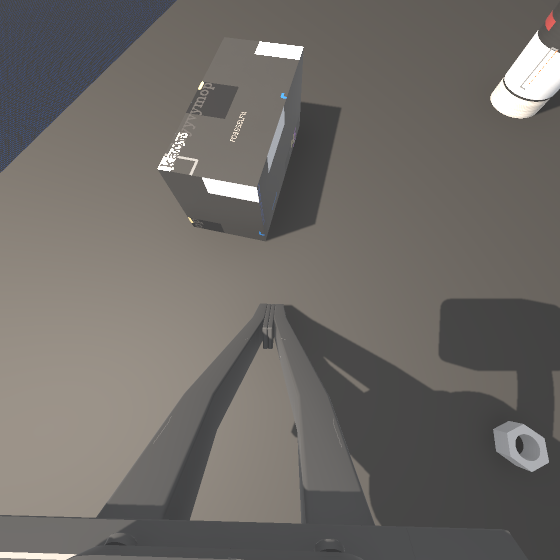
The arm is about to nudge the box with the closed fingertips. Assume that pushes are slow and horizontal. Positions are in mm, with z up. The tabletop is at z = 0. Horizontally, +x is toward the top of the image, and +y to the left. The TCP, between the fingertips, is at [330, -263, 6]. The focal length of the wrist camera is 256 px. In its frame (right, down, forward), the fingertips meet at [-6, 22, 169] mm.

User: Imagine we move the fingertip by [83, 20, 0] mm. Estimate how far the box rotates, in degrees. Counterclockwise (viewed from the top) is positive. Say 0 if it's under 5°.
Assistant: 0

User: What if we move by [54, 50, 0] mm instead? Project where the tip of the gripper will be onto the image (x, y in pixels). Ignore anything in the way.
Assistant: [204, 240]

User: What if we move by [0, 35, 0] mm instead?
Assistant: [219, 312]

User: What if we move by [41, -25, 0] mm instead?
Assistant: [307, 255]

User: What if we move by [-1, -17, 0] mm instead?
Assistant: [297, 313]

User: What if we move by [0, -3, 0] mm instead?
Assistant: [275, 312]

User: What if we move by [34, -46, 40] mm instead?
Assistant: [351, 235]
